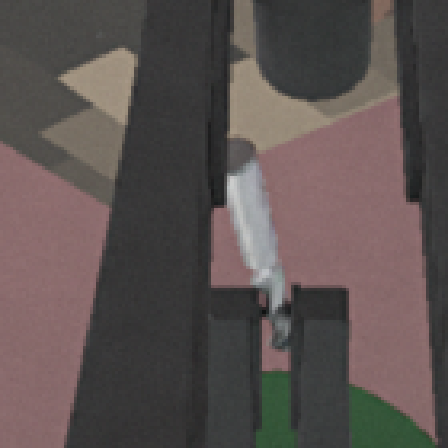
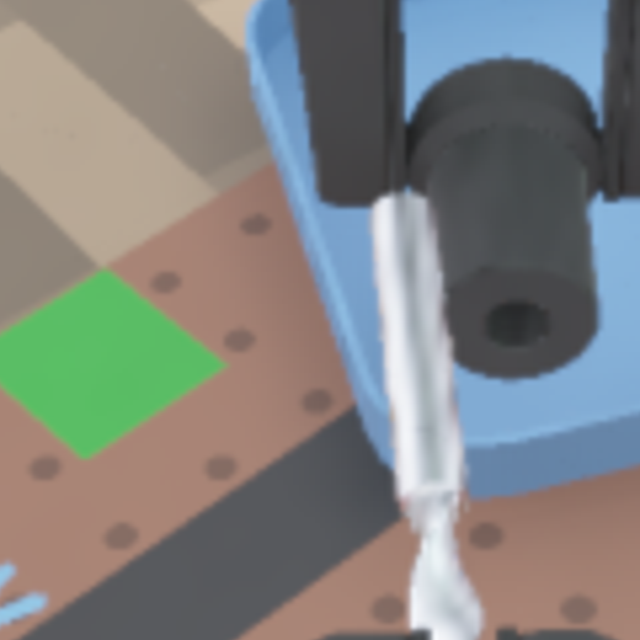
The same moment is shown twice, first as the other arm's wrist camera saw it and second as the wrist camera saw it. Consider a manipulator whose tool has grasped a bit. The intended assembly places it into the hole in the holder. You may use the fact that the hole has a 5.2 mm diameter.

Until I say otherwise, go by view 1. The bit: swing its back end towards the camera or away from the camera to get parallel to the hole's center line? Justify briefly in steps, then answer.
Leading end at (235, 153)
50 mm back along its center line: (277, 320)
If it were straight, that would be at (256, 347)
The difference has a component of 25.2 px away from the camera
At about 6.89 px/mm, that's 25.2 / 6.89 = 3.7 mm
Its back end leans asin(3.7 / 50) = 4° that way, so its leading end points towards the camera
Answer: towards
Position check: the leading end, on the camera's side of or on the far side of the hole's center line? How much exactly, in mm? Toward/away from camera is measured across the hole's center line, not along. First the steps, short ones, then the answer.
View 1: leading end at (235, 153), hole at (313, 55)
View 2: leading end at (401, 211), hole at (516, 325)
Let g be the gap along the axis, d the offset away from view 1's camera, and s the offset to the right in view 1
s ≈ -9.4 mm
In view 1 it looks 10.4 mm out along the axis: 0.59 g - 0.8 d - 0.04 s = 10.4
In view 2 it looks -9.0 mm out along the axis: 0.71 g + 0.69 d + 0.09 s = -9.0
Solving: g = 0.4 mm, d = -12.2 mm
Answer: camera's side, 12.2 mm
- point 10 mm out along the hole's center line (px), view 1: (314, 104)
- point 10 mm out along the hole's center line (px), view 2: (523, 421)
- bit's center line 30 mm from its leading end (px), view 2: (439, 547)
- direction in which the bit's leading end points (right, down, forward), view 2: [-0.09, -0.85, 0.53]
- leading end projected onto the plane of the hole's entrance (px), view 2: (401, 208)
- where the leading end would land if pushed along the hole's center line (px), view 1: (235, 152)
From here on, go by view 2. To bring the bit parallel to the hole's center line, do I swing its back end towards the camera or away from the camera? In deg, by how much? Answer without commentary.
towards, 5°
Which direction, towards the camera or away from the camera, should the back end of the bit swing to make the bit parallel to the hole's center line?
towards
